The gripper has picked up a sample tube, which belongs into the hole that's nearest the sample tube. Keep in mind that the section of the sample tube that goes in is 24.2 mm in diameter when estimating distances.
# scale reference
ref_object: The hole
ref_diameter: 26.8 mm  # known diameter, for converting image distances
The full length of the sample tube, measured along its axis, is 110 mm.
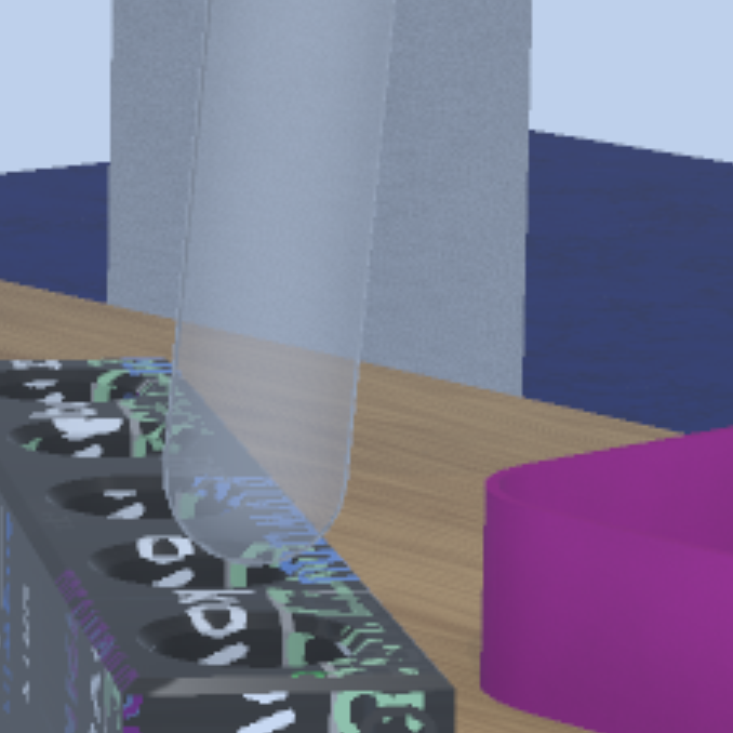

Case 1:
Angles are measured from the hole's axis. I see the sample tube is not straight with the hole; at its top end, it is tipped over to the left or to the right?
It is tipped to the right.
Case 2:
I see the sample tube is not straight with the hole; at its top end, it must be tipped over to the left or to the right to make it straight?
It must be tipped to the left.
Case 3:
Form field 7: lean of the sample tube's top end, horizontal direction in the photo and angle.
Right, 4°
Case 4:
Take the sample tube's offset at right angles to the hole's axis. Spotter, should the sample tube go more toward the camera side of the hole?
No
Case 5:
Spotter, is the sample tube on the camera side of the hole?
Yes
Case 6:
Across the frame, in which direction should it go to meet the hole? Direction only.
right
